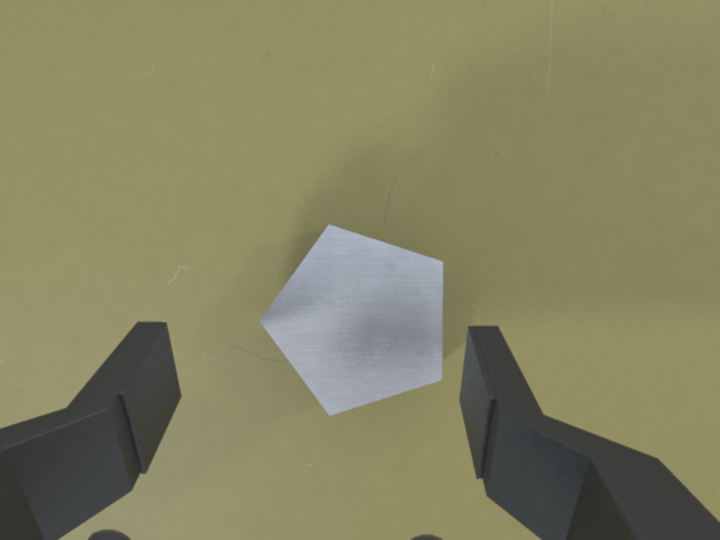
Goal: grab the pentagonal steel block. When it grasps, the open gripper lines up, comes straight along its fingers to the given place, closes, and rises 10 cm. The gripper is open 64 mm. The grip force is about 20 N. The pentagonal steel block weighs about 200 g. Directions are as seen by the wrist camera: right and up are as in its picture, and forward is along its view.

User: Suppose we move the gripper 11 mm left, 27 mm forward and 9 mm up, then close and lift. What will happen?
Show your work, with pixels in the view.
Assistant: Open fingertips: (169, 309) and (403, 311)
Their height above the table: 12 mm
Way in: a finger hits the pentagonal steel block at (408, 359).
Answer: A finger hits the pentagonal steel block on the way in.
